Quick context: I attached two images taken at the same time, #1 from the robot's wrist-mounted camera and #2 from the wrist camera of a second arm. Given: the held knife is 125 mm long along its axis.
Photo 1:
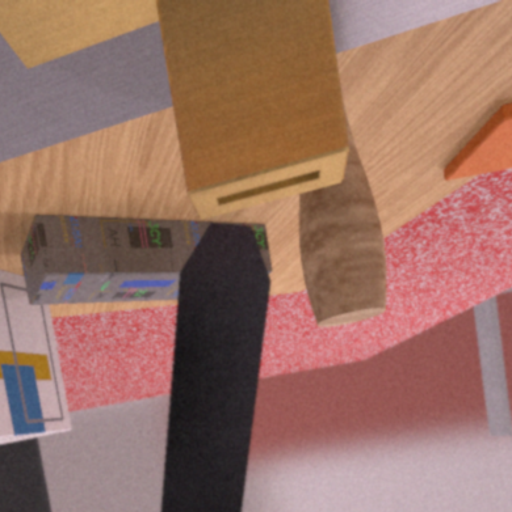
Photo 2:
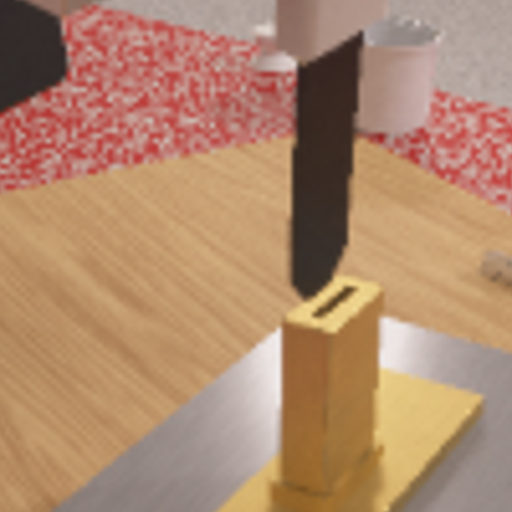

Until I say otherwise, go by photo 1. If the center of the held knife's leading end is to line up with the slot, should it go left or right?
right

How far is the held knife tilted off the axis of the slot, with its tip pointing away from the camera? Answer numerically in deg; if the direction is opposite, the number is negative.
-10

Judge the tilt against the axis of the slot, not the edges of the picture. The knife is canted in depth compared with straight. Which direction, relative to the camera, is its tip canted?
Toward the camera

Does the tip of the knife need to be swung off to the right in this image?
No.

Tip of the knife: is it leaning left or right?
Right.

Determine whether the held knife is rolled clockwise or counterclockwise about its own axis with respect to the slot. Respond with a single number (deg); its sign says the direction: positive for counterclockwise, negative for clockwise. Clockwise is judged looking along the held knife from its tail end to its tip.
-12
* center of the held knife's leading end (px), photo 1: (230, 224)
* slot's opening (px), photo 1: (267, 188)
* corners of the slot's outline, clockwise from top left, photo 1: (216, 198), (320, 169), (319, 178), (218, 205)
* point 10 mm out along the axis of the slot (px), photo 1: (277, 252)
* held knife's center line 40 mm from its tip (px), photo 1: (205, 463)
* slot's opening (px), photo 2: (334, 301)
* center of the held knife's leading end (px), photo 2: (316, 293)
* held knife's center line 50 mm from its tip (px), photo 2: (328, 86)
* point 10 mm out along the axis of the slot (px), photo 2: (337, 256)
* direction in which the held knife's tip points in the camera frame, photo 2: [-0.14, 0.70, 0.70]
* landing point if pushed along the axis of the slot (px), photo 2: (315, 313)
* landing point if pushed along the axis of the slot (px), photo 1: (226, 197)
